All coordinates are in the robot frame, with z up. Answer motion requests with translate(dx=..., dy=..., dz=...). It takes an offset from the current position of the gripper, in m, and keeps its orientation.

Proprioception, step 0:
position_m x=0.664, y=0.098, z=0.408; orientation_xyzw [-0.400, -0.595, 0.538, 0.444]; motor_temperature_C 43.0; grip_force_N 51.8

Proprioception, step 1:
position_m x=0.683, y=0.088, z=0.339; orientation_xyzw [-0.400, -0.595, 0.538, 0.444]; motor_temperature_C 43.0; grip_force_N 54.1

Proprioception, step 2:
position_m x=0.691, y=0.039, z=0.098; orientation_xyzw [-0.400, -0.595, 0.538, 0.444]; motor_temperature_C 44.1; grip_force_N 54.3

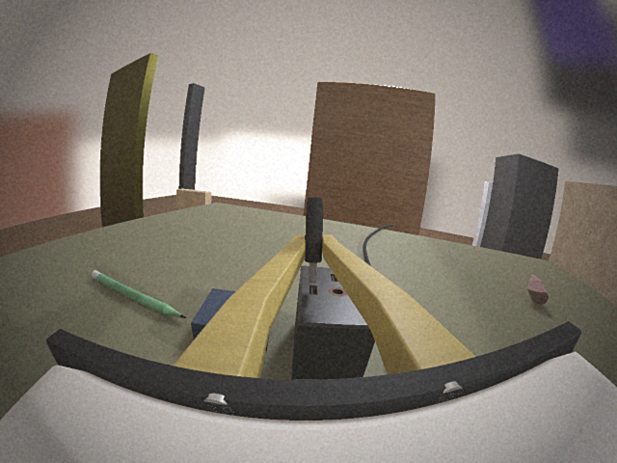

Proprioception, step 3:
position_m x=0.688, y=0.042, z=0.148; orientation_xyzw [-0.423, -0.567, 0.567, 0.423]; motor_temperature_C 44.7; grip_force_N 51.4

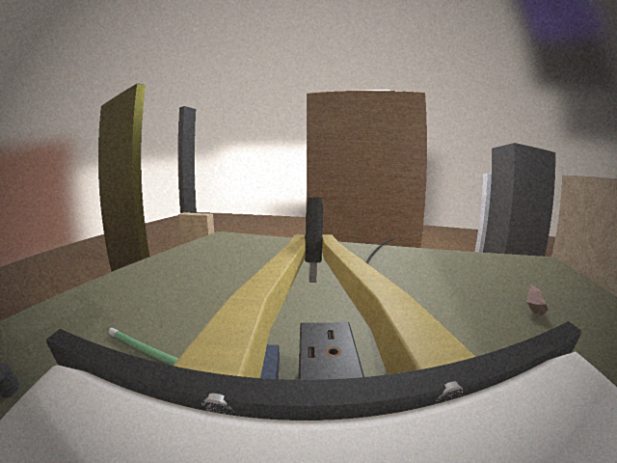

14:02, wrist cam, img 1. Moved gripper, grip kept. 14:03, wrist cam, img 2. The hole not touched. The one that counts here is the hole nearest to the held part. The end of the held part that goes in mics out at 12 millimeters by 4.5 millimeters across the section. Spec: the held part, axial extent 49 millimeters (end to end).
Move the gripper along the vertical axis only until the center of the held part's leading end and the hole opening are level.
translate(dx=0.000, dy=0.000, dz=-0.058)
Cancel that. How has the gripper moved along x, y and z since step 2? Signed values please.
x=-0.003, y=0.003, z=0.050
